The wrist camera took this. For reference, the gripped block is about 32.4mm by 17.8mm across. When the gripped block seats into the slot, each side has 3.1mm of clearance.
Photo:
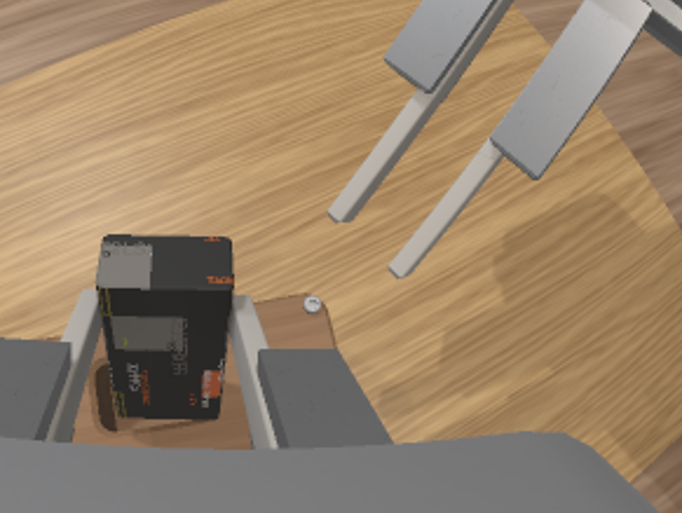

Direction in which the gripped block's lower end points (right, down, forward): [-0.02, 0.74, 0.67]
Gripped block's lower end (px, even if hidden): (168, 396)
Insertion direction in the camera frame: [0.06, 0.41, 0.91]
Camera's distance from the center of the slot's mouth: 20.0 cm
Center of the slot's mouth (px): (151, 390)
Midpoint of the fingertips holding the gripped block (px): (166, 309)
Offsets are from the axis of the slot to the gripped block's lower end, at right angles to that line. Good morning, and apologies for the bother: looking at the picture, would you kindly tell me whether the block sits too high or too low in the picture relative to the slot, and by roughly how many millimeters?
Too low, by 3 mm
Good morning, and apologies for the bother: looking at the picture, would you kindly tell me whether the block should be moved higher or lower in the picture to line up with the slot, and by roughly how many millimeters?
Higher, by 3 mm
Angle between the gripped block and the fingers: 60°
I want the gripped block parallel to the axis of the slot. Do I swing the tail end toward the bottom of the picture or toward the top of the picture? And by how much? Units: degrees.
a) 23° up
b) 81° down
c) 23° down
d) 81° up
c
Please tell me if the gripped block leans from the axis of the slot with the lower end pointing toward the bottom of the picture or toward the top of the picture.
Down
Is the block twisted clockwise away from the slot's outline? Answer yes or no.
Yes
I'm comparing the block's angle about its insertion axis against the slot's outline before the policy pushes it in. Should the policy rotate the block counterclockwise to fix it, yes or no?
Yes.
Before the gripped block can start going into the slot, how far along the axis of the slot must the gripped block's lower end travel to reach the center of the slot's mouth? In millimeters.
Can't tell exactly when looking along the axis: probably 3 to 24 mm. A side view would settle it.
